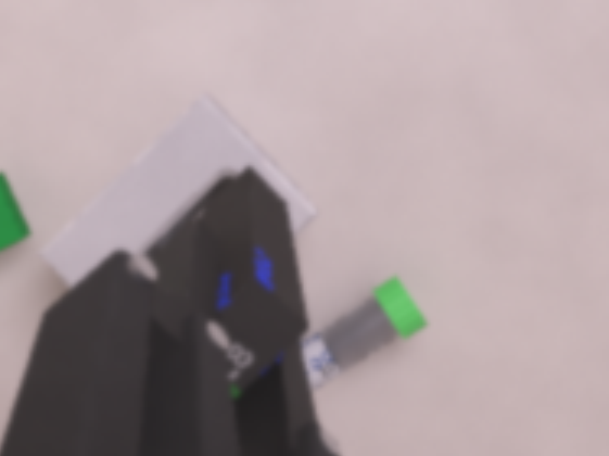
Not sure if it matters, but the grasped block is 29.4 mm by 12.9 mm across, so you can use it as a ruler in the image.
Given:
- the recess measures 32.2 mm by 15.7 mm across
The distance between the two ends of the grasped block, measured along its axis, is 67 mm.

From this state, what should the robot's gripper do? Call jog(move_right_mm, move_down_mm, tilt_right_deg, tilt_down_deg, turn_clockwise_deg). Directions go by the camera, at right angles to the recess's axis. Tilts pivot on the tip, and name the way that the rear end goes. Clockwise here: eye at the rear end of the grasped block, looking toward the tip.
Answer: jog(-5.4, 6.0, 0, -10, 0)
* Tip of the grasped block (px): (223, 225)
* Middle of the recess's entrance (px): (203, 240)
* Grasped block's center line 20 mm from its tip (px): (222, 257)
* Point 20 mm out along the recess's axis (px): (199, 254)

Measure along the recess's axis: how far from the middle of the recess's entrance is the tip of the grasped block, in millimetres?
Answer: Unclear when looking along the axis: roughly 0 to 21 mm. A side view would help.
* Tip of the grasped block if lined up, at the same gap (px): (200, 251)
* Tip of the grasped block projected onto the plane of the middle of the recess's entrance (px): (224, 216)
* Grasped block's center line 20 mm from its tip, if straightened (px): (222, 240)
